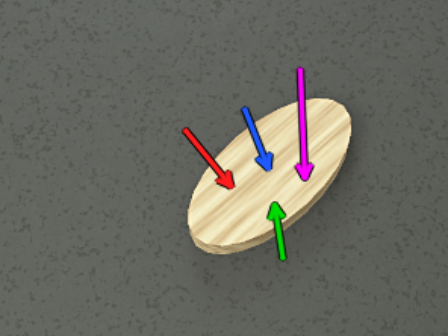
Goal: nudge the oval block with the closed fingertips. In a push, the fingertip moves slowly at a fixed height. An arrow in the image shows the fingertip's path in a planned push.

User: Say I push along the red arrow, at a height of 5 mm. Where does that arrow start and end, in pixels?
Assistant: From [185, 130] to [230, 185]

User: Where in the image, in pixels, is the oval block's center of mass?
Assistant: [271, 174]

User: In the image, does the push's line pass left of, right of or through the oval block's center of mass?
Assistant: Left of it

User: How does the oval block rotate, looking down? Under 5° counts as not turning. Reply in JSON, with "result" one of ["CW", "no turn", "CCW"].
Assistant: {"result": "CCW"}
